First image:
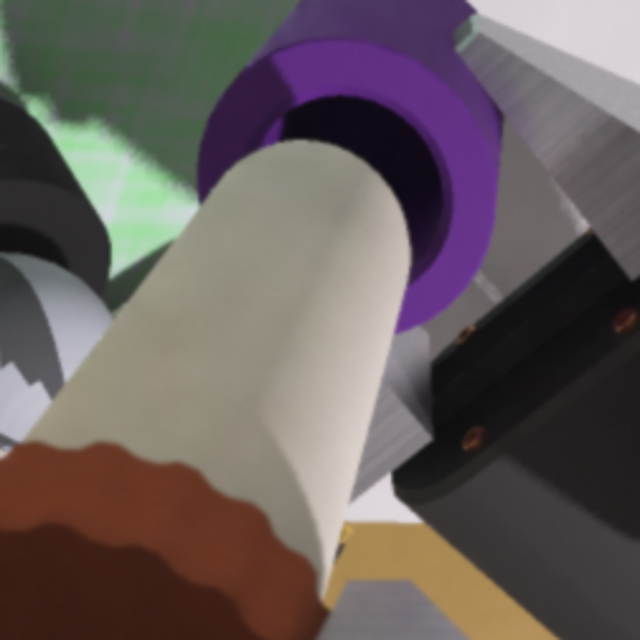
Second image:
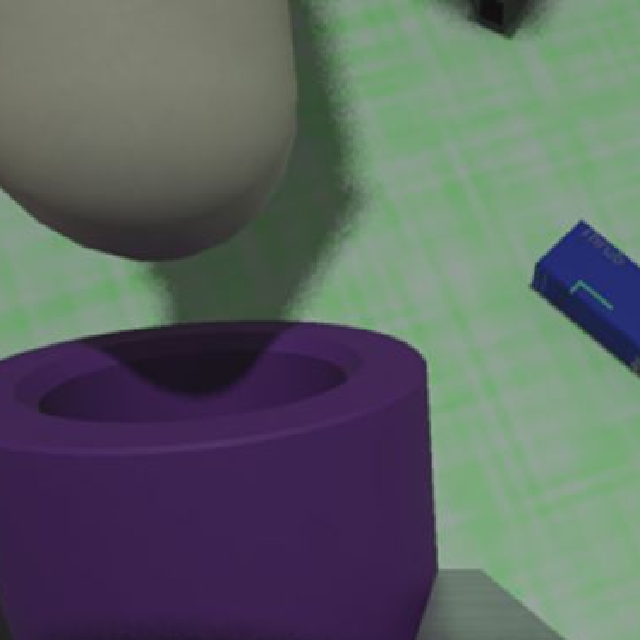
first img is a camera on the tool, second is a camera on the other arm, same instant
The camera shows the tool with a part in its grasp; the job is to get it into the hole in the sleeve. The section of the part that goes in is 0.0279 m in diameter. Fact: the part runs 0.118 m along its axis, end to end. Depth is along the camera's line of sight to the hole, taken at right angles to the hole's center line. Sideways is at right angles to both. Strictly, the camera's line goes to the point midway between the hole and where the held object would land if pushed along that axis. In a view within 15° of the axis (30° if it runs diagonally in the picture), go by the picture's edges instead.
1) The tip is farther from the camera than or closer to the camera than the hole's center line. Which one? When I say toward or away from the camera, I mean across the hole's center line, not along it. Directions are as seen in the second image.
Farther

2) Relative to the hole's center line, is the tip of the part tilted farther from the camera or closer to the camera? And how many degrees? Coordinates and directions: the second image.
Closer, 1°
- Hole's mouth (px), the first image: x=346, y=198
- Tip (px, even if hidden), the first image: x=320, y=220
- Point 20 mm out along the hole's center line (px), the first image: x=328, y=243
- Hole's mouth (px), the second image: x=195, y=370
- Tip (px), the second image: x=159, y=257
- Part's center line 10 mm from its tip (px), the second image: x=137, y=132
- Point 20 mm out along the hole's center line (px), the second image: x=151, y=133
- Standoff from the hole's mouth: 1.00 cm
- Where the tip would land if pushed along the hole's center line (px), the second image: x=181, y=366
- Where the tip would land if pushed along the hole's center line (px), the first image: x=329, y=199
